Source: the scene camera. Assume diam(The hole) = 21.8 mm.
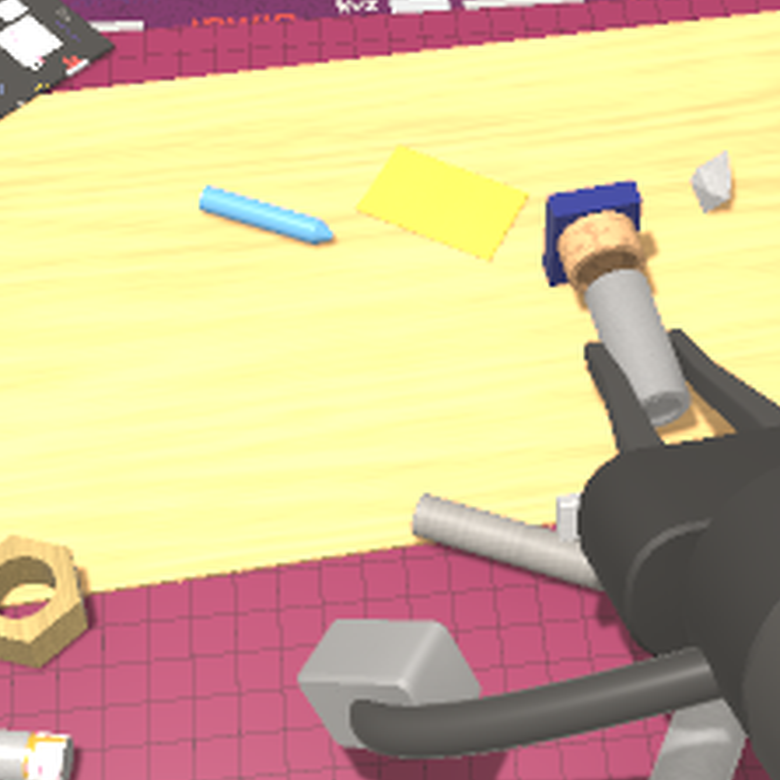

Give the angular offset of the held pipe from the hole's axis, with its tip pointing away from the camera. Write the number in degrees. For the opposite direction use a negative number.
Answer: 0
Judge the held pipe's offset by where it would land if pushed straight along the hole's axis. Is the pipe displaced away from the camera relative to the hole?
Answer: Yes
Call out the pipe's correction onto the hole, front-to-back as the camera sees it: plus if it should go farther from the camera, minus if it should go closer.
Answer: -6 mm
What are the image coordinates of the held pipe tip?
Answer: (615, 289)
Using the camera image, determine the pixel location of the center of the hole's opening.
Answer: (607, 271)
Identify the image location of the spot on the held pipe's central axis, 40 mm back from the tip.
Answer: (651, 387)
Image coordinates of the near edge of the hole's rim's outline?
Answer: (601, 253)
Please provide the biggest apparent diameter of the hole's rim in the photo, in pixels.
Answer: 65 px
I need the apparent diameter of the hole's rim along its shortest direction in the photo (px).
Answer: 37 px
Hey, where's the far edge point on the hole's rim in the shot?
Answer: (613, 288)
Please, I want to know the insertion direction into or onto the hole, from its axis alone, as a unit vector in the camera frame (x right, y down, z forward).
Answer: [-0.25, -0.77, 0.59]
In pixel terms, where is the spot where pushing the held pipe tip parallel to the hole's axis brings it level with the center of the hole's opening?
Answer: (612, 279)
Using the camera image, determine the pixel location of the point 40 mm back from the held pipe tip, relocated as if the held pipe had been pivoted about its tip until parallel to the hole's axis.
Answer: (650, 387)
